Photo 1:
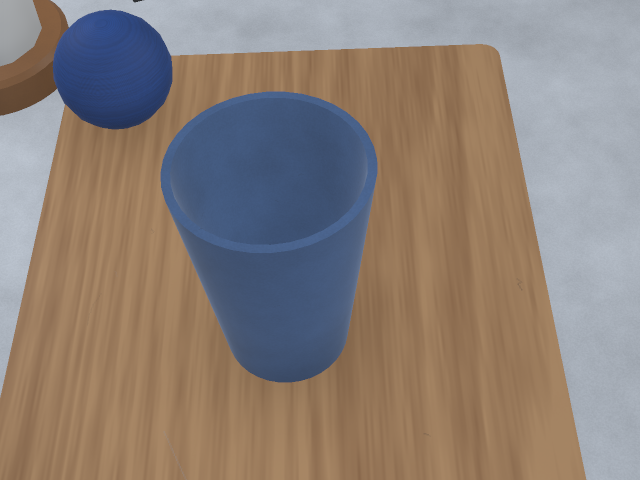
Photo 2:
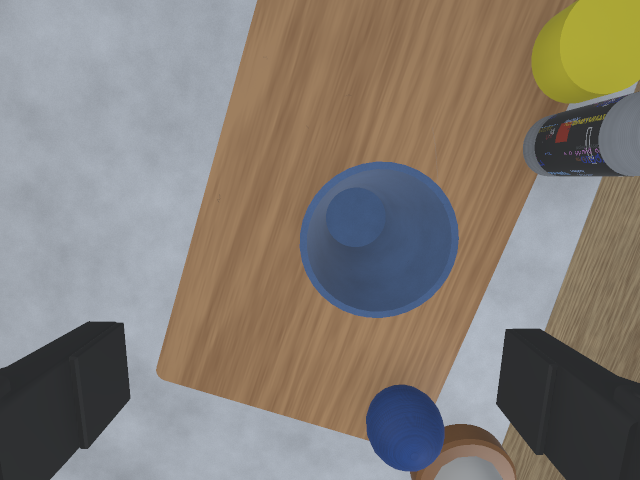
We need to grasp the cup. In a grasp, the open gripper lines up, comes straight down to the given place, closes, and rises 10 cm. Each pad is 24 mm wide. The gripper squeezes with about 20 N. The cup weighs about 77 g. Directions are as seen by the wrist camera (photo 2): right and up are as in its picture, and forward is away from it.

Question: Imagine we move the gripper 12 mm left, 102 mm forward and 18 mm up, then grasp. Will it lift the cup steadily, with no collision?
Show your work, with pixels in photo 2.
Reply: Open fingertips: [205, 268] and [386, 271]
Their height above the table: 80 mm
Way in: a finger hits the cup at [397, 307].
Answer: No

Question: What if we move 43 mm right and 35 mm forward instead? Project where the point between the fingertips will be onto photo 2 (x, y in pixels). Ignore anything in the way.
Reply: [427, 330]

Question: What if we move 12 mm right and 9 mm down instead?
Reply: [355, 394]
